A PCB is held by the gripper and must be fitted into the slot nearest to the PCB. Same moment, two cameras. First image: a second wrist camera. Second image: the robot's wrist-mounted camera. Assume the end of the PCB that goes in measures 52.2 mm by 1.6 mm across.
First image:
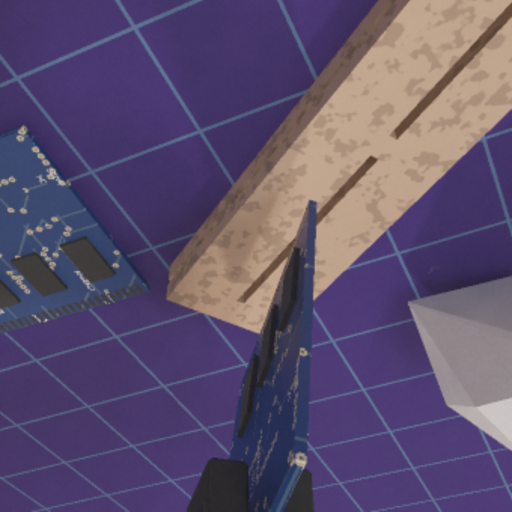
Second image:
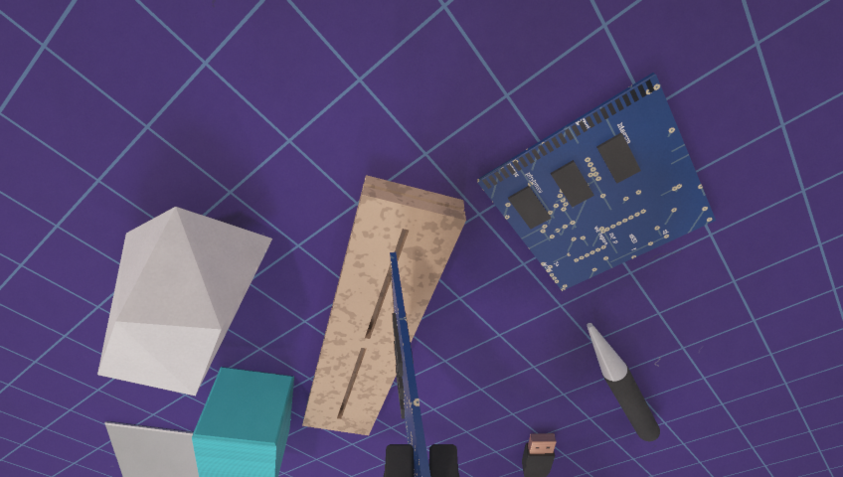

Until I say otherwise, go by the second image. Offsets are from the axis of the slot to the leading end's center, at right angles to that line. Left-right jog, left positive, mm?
4.0 mm
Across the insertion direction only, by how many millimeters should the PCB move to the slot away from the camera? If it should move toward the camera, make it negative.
+6.3 mm
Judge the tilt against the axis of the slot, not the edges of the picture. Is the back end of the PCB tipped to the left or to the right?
right
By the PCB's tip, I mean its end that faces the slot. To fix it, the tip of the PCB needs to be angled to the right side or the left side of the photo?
It needs to be angled to the right side.
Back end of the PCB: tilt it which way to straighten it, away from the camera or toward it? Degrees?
Toward the camera, 8°
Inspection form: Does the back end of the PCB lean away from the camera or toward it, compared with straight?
The back end leans 8° away from the camera.
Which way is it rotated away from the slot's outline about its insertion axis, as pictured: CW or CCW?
CCW
